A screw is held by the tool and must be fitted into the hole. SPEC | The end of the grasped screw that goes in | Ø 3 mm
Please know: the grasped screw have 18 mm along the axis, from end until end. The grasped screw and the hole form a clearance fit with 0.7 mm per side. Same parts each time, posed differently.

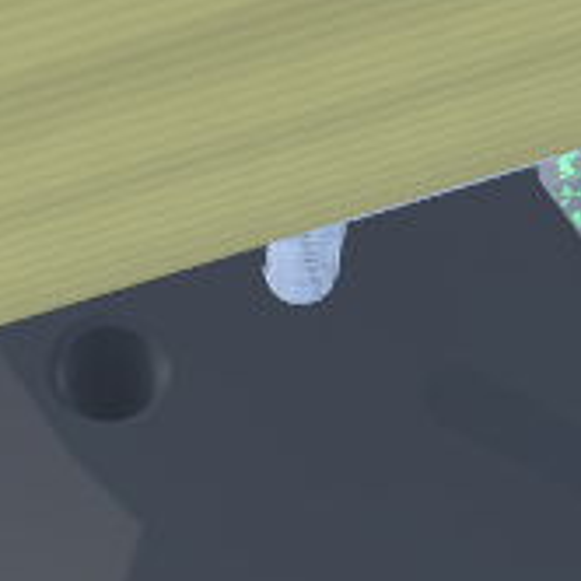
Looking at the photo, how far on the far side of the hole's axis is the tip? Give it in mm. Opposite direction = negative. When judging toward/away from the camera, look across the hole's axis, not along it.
2.9

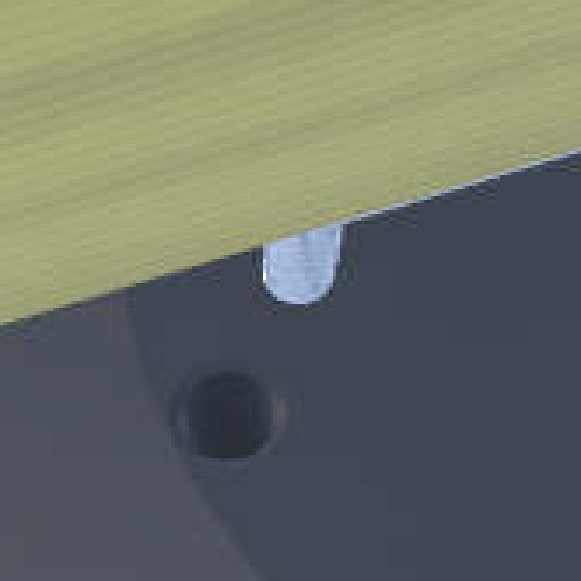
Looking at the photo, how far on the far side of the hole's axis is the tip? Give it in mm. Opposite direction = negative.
1.5

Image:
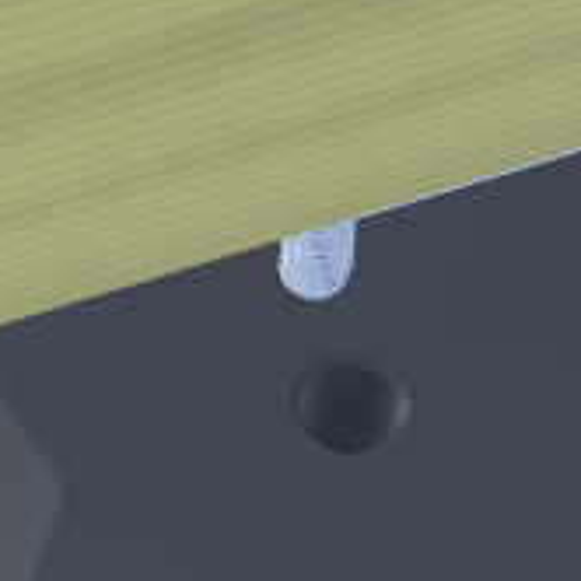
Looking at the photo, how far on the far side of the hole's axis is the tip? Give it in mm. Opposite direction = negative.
1.8

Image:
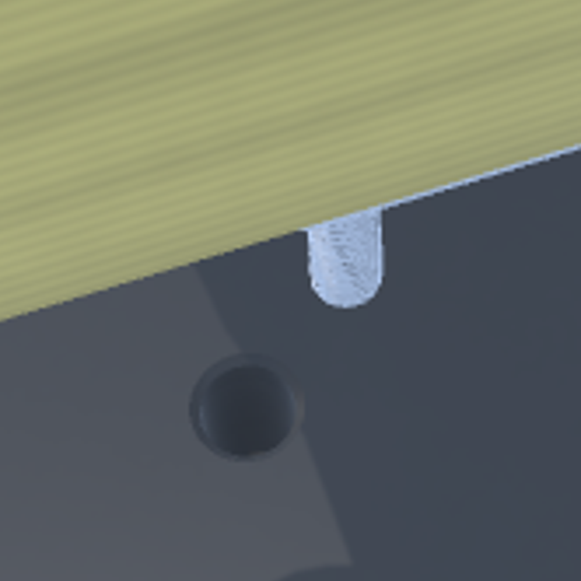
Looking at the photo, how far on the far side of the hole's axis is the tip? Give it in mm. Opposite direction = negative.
1.2

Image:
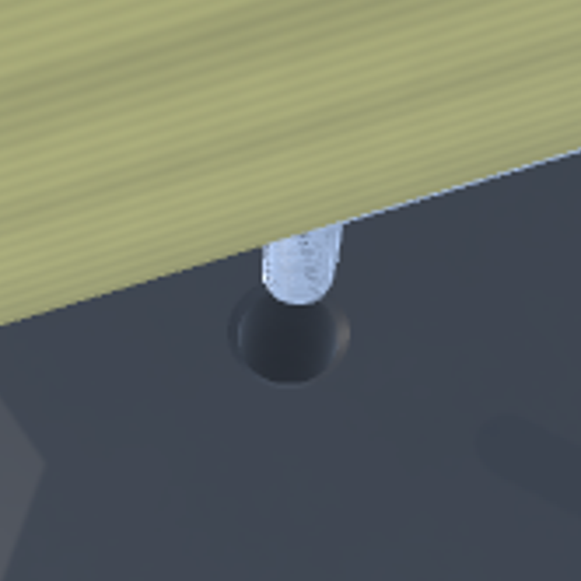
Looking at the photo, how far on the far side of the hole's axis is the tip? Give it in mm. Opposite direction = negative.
0.0

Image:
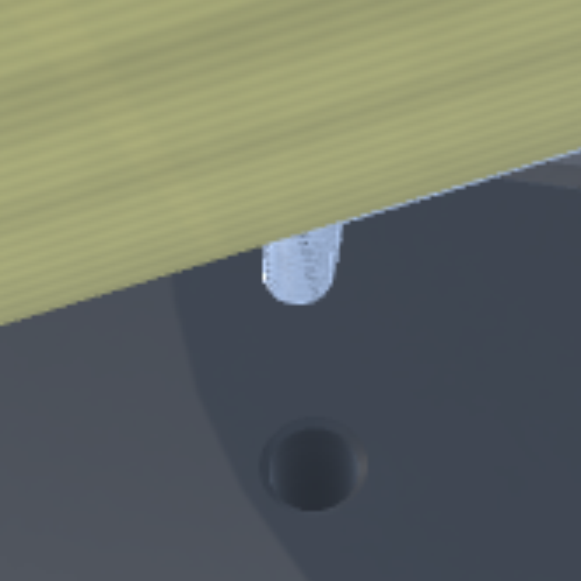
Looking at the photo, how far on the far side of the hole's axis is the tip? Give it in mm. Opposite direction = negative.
0.6

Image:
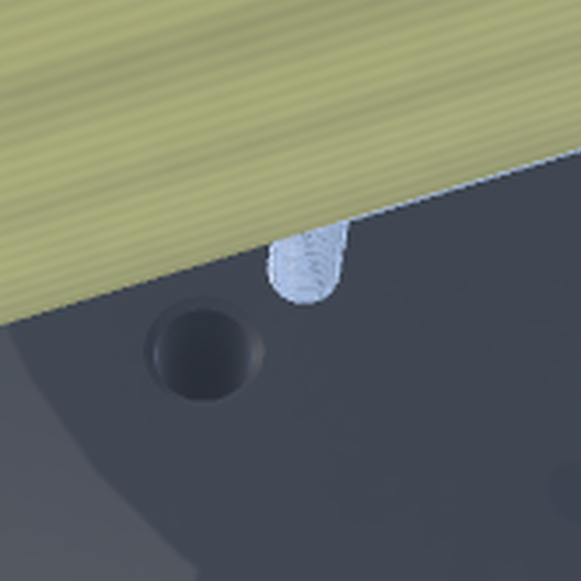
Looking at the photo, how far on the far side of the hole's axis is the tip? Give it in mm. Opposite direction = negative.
0.5

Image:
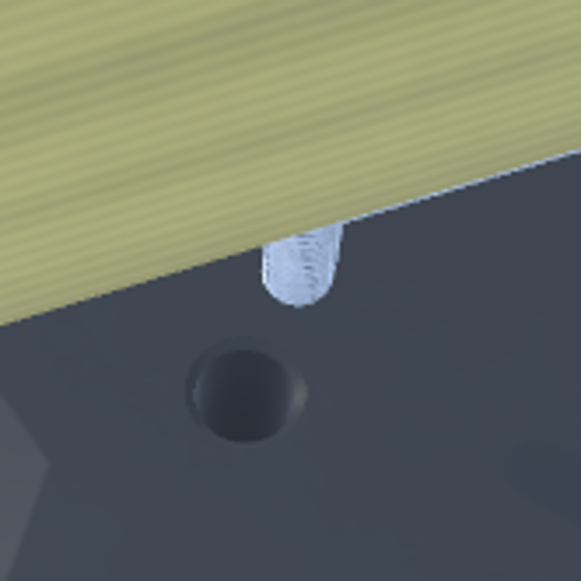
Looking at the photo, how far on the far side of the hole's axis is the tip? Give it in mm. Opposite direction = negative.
2.6
